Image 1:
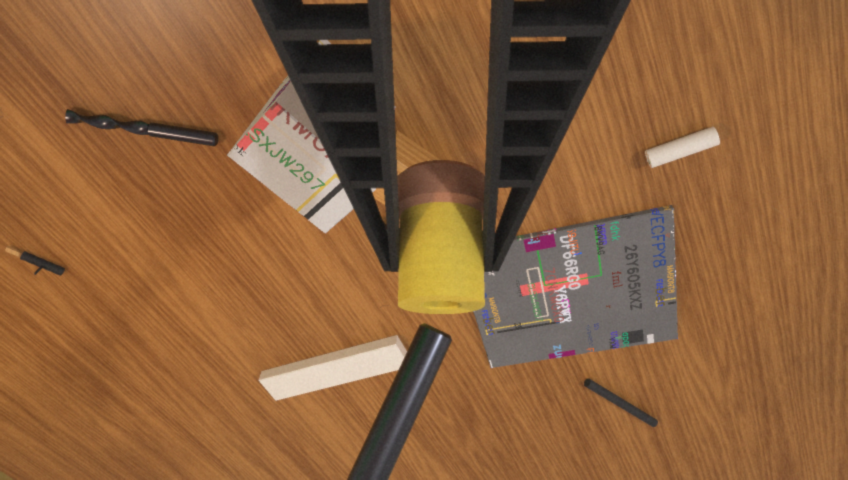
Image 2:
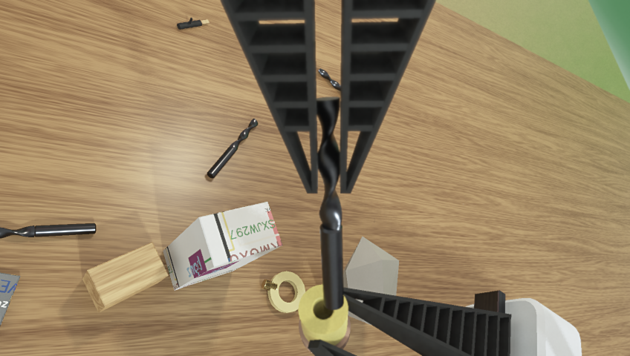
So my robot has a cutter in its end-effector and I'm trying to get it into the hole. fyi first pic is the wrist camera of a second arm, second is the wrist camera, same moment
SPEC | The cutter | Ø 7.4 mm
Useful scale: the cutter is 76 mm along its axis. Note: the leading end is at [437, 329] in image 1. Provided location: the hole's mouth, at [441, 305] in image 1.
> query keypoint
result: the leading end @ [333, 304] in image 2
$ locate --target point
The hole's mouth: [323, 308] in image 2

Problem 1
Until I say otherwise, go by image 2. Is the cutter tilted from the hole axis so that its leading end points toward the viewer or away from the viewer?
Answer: toward
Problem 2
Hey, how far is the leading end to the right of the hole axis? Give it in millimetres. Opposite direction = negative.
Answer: 4.0
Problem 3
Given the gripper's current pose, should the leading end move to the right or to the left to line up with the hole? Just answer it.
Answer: left
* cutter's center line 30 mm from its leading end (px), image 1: [372, 469]
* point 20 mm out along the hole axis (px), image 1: [441, 402]
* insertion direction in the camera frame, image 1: [0.01, -0.94, 0.33]
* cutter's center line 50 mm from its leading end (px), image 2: [329, 182]
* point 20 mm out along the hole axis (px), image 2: [321, 288]
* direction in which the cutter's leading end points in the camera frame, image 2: [0.05, 0.89, 0.46]
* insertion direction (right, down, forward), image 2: [0.04, 0.59, 0.81]
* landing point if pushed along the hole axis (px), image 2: [333, 309]
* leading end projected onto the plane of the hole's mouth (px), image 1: [437, 301]
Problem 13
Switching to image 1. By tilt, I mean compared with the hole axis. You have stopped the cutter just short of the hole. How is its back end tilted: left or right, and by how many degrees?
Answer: Left, 25°
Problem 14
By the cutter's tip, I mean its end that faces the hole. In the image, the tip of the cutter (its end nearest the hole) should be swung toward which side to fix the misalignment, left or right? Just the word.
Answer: left
